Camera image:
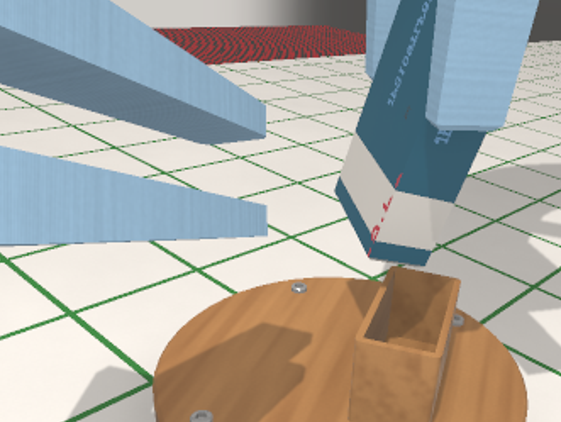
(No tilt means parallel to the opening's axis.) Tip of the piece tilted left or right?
Left

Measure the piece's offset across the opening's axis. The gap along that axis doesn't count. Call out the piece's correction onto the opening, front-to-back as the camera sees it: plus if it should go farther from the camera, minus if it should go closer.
-20.8 mm

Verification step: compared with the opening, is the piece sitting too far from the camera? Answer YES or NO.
YES

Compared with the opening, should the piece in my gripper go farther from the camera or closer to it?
It should go closer to the camera.

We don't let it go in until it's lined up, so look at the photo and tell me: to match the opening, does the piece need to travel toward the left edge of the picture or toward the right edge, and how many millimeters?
Toward the right edge, 11.8 mm

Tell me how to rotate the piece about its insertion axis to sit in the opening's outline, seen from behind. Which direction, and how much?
Clockwise, 32 degrees

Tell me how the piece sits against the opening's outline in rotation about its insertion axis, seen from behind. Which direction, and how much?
Counterclockwise, 32 degrees

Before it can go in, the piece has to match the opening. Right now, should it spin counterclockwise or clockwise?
clockwise
